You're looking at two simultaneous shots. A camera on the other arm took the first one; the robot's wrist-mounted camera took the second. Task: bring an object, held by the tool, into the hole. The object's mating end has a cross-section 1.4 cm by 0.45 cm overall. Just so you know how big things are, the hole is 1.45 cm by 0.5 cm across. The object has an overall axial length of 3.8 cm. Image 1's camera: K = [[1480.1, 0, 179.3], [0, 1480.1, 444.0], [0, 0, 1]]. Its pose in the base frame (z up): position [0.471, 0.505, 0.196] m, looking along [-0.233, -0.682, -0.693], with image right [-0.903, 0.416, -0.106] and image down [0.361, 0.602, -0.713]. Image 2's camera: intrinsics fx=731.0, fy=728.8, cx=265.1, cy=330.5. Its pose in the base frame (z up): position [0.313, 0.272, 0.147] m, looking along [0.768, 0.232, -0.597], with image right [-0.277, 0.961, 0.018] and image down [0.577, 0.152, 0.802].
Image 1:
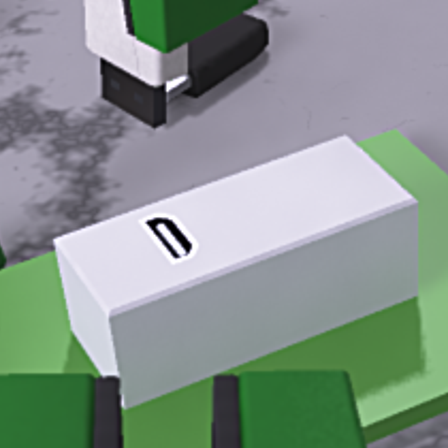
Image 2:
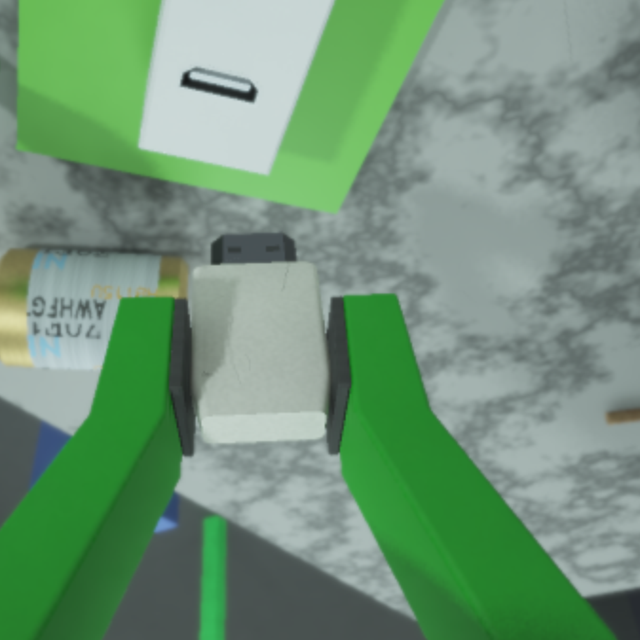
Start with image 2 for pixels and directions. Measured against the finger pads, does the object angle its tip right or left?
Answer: Left
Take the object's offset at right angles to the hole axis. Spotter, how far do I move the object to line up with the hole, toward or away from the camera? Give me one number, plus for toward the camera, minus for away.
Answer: +7.3 mm
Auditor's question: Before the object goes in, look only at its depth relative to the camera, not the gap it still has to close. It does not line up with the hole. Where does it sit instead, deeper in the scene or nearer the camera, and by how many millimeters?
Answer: Deeper in the scene, 7.3 mm
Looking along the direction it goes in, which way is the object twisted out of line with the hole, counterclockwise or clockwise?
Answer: It's twisted 16° counterclockwise out of line.
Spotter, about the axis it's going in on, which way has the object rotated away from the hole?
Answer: Counterclockwise
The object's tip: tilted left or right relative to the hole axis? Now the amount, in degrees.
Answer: Left, 2°
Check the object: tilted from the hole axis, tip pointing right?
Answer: No
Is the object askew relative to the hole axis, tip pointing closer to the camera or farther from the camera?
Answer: Farther
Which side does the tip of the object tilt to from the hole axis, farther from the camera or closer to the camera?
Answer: Farther
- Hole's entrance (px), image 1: (171, 236)
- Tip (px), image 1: (137, 110)
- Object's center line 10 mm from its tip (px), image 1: (136, 55)
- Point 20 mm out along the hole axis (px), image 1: (158, 146)
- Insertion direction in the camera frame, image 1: [0.11, 0.71, 0.69]
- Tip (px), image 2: (252, 242)
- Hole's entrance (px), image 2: (220, 84)
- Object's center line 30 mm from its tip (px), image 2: (261, 382)
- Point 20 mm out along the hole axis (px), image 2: (218, 154)
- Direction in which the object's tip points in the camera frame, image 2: [-0.05, -0.73, 0.68]
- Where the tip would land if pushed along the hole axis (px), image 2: (251, 117)
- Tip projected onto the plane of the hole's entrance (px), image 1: (160, 266)
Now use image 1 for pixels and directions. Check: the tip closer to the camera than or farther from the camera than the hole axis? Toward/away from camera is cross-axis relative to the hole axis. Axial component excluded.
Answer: Closer
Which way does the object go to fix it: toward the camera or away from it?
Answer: Away from the camera, 9.0 mm.
